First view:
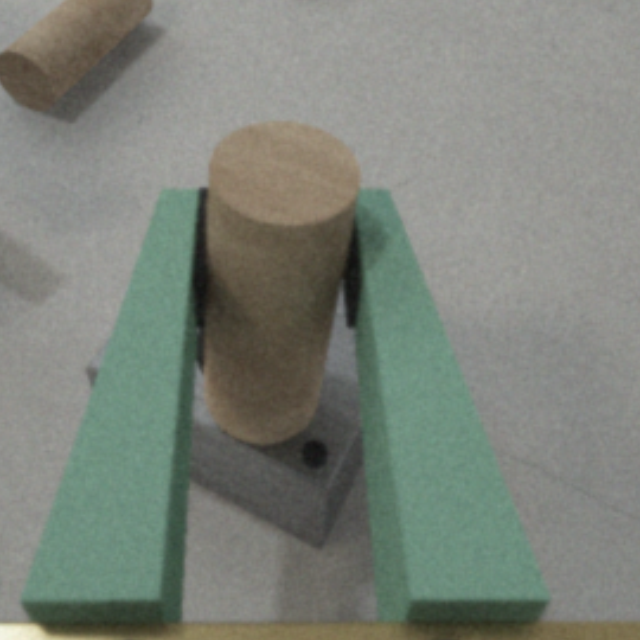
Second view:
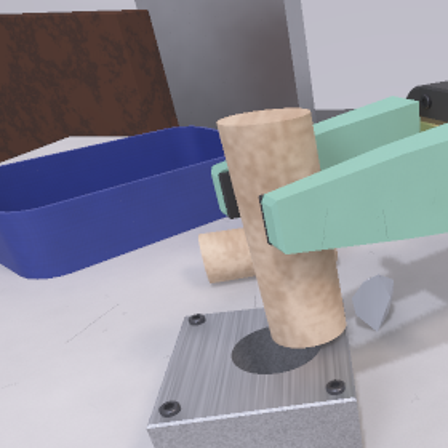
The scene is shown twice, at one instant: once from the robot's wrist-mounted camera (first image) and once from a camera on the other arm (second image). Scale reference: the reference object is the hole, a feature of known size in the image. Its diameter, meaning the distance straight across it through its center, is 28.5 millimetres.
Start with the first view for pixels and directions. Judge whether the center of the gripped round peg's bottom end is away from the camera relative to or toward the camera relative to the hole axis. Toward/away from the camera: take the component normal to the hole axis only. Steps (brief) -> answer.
The first view: bottom at (261, 390), hole at (257, 346)
The second view: bottom at (309, 328), hole at (276, 347)
Let g be the gap along the axis, d the offset away from the first view's camera, and s the offset to the right in the first view
s ≈ 0.9 mm
In the first view it looks -9.4 mm out along the axis: 0.57 g + 0.82 d = -9.4
In the second view it looks 4.3 mm out along the axis: 0.85 g - 0.19 d + 0.5 s = 4.3
Solving: g = 1.7 mm, d = -12.6 mm
=> toward
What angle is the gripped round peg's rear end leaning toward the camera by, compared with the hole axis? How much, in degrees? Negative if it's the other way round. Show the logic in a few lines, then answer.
If it were straight, the gripped round peg would be seen about 32° from end-on
It's seen about 32° from end-on
Its rear end leans 32 - 32 = 0°
=> 0
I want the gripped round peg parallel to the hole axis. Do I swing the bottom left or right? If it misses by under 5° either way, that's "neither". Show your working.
Bottom at (261, 390)
50 mm back along its center line: (278, 233)
If it were straight, that would be at (261, 235)
The difference has a component of 16.9 px right
At about 5.73 px/mm, that's 16.9 / 5.73 = 2.9 mm
Its rear end leans asin(2.9 / 50) = 3° that way, so its bottom points left
=> neither
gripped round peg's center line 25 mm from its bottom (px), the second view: (294, 257)
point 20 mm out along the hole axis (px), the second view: (264, 292)
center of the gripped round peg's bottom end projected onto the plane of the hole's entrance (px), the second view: (309, 332)
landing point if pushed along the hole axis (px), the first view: (261, 395)
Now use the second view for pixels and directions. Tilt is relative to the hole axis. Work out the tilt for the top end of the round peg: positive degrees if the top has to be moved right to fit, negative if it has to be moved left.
+2°
